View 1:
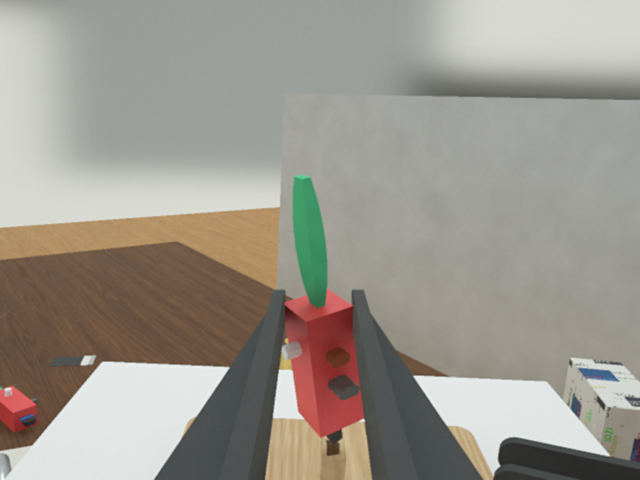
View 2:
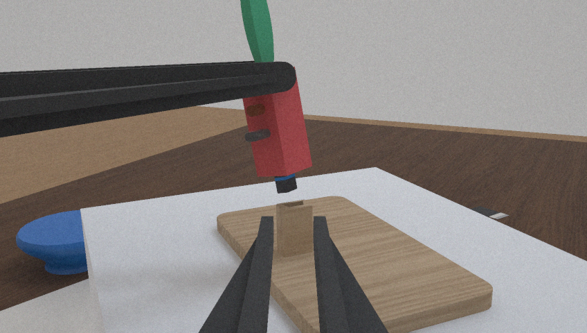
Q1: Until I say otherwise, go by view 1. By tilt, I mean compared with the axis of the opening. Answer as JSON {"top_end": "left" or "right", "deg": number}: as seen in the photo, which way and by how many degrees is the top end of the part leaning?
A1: {"top_end": "left", "deg": 9}
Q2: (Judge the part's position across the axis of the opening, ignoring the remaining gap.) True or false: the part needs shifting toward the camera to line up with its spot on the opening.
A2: False
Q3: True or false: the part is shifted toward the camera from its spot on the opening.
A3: True
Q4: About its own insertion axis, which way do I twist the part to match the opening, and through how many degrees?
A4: Clockwise, through 27 degrees.
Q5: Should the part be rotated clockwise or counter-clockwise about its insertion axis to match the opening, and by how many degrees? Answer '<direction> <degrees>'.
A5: clockwise 27
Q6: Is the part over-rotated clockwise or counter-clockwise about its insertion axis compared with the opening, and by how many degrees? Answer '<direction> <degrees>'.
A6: counter-clockwise 27
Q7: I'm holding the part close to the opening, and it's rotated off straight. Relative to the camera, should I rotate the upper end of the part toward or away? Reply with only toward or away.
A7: away
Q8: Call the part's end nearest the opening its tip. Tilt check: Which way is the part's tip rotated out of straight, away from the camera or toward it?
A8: The tip is rotated 7° away from the camera.
